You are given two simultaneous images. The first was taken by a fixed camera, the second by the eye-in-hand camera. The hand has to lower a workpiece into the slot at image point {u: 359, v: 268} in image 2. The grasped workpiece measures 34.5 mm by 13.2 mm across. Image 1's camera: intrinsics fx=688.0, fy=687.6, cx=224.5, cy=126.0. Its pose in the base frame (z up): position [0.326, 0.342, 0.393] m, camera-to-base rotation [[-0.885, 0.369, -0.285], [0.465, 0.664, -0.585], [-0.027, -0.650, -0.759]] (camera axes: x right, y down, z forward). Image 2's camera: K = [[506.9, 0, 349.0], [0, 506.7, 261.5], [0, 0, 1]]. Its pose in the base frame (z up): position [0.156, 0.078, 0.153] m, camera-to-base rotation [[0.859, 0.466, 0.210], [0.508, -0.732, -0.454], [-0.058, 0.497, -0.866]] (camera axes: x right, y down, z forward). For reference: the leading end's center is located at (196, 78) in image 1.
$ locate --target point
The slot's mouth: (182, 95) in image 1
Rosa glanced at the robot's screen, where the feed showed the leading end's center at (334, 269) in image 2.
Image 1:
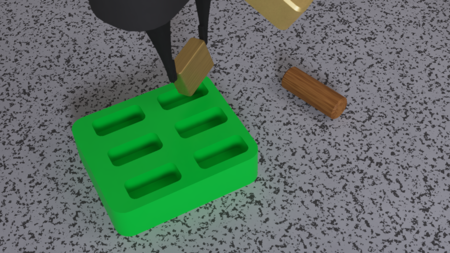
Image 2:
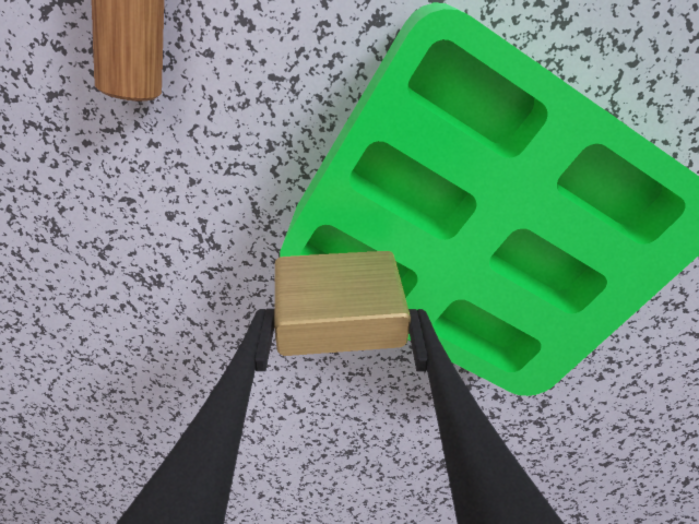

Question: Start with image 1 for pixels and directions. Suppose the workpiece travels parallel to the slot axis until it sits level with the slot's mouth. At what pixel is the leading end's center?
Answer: (197, 94)
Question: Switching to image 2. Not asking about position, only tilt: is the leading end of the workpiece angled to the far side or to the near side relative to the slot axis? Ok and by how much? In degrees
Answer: Near side, 10°
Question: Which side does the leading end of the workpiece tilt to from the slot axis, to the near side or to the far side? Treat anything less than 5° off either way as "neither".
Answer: Near side
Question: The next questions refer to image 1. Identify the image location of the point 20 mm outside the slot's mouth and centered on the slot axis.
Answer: (180, 76)
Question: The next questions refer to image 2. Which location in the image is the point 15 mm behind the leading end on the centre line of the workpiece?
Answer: (339, 305)
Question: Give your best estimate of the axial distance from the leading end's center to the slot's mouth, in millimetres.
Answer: 17 mm
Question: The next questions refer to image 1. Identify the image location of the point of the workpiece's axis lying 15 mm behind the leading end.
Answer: (190, 65)
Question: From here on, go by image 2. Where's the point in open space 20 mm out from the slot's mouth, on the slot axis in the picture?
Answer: (356, 302)
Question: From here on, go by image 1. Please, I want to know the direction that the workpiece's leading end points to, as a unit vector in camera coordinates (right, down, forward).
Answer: [0.27, 0.60, 0.75]
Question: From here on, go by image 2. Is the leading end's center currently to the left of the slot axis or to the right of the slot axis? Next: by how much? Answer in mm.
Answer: Left, 8 mm
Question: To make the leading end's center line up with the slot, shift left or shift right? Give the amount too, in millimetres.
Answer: Right, 8 mm
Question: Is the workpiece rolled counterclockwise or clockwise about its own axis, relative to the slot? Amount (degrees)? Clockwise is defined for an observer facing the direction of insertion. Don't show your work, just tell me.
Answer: Counterclockwise, 30°
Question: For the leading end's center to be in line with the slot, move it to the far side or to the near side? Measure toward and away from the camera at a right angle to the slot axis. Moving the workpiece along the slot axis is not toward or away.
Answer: Far side
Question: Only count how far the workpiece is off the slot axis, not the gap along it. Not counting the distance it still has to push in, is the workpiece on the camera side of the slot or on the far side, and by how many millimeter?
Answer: On the camera side, 9 mm.
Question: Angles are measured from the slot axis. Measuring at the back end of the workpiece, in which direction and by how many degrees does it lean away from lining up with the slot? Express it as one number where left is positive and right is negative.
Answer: -10°
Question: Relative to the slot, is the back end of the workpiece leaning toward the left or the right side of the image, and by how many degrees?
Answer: Toward the right side, 10 degrees
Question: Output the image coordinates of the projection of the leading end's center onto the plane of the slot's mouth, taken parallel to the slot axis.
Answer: (339, 242)
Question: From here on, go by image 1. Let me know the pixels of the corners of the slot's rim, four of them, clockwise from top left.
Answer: (154, 96), (200, 79), (210, 93), (164, 111)
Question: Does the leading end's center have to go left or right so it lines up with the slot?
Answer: Left
